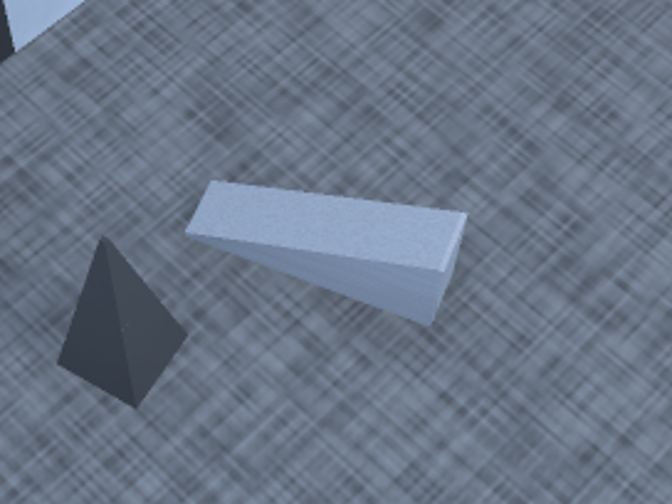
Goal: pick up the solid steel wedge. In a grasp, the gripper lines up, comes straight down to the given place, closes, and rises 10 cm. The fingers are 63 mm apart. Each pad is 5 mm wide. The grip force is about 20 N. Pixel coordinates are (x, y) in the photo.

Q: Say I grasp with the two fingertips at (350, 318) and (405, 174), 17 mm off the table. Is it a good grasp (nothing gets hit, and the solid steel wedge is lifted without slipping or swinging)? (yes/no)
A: yes
